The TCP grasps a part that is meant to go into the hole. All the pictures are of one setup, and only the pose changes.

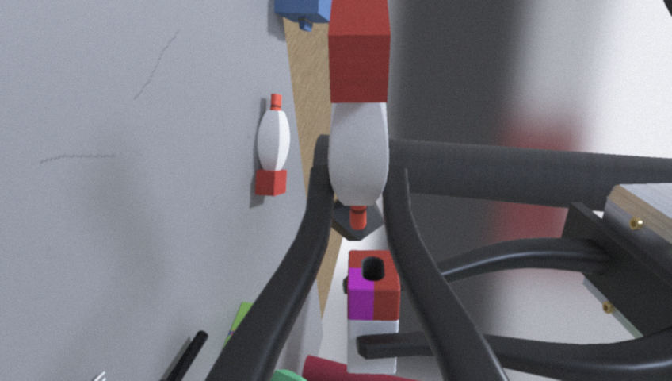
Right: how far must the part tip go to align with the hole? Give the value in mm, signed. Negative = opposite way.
+4.8
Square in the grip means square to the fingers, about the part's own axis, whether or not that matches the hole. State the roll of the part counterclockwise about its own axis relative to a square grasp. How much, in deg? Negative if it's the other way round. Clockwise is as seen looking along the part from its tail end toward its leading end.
0
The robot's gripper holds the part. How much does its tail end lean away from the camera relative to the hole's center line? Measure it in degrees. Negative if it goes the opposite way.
-17
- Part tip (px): (358, 216)
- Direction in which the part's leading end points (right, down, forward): [0.03, 0.74, 0.67]

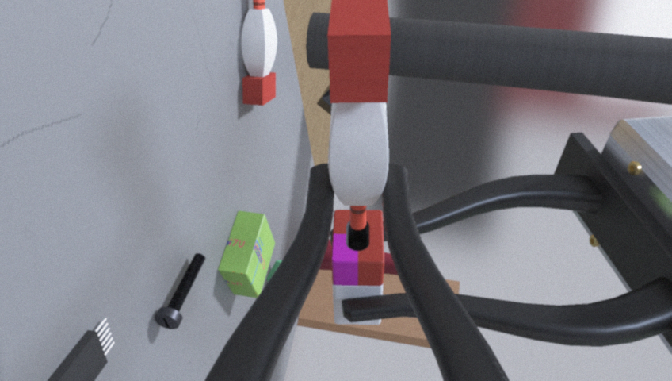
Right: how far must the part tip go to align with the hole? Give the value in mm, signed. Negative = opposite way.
0.0
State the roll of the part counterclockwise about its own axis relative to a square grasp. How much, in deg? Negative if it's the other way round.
0
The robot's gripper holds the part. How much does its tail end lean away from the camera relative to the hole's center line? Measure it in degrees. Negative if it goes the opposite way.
0
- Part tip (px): (358, 216)
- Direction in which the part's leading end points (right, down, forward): [0.03, 0.74, 0.67]

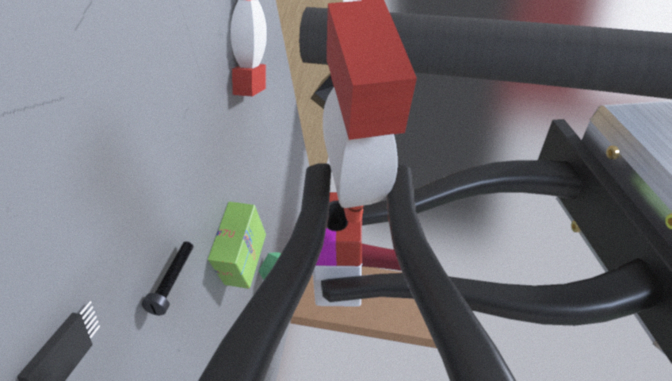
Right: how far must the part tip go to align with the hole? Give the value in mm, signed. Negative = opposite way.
-4.6
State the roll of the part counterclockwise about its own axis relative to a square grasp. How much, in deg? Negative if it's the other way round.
+13
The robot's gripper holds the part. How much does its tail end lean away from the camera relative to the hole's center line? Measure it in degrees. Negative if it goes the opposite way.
-13
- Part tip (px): (351, 208)
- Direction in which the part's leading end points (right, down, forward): [-0.03, 0.57, 0.82]

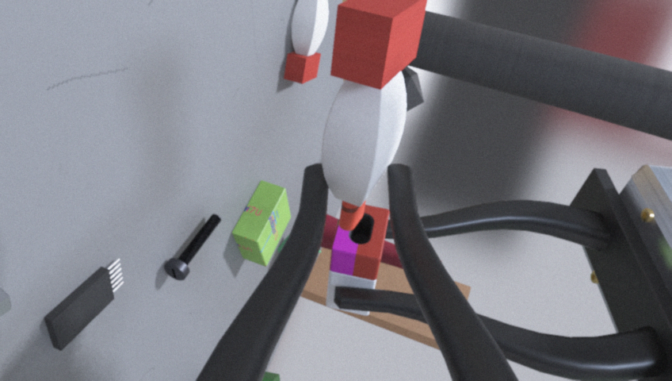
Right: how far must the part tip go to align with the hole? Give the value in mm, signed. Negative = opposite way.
+3.6
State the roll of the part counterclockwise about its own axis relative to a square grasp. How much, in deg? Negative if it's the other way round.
-23
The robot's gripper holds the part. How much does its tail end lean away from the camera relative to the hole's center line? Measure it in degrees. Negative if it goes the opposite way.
+10
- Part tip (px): (351, 220)
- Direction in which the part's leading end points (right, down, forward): [-0.11, 0.81, 0.58]

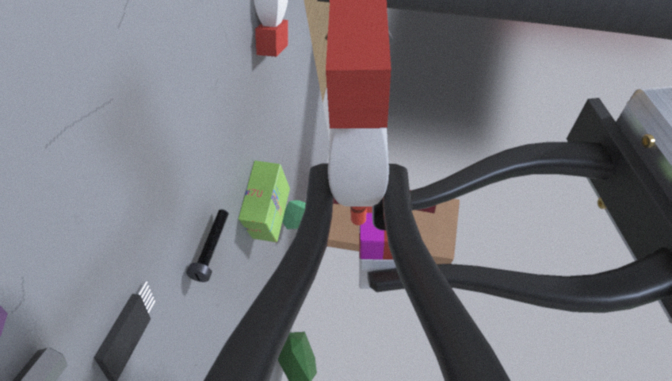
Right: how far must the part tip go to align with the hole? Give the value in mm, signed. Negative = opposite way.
+7.7
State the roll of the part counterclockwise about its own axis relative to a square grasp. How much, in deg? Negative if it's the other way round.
0
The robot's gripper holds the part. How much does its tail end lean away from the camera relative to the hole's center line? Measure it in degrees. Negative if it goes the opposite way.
0
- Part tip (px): (358, 210)
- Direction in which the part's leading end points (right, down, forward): [0.04, 0.61, 0.79]
